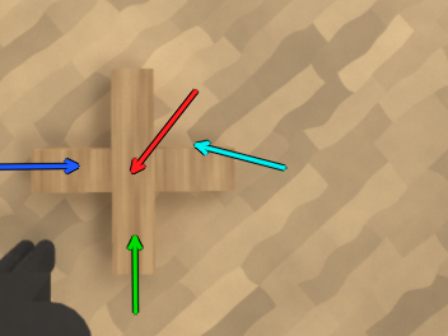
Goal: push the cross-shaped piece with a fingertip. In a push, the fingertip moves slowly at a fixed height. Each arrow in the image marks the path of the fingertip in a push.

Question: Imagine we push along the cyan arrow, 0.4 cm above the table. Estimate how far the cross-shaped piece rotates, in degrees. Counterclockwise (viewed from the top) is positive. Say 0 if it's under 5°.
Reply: 9

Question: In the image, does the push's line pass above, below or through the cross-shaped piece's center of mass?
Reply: Above it

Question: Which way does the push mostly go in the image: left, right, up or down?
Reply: left

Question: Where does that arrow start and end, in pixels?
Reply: From (284, 167) to (196, 145)
